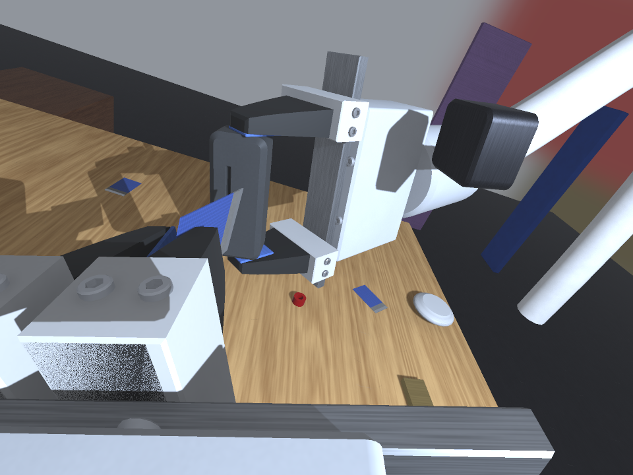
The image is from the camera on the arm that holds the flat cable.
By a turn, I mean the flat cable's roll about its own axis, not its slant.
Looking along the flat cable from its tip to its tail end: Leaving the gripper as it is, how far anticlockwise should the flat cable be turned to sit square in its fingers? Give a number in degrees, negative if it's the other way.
-18
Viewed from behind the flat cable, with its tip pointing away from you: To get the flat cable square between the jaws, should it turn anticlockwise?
yes
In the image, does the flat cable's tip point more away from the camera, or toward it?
away
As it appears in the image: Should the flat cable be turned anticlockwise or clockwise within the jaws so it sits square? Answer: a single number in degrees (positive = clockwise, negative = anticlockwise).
-18
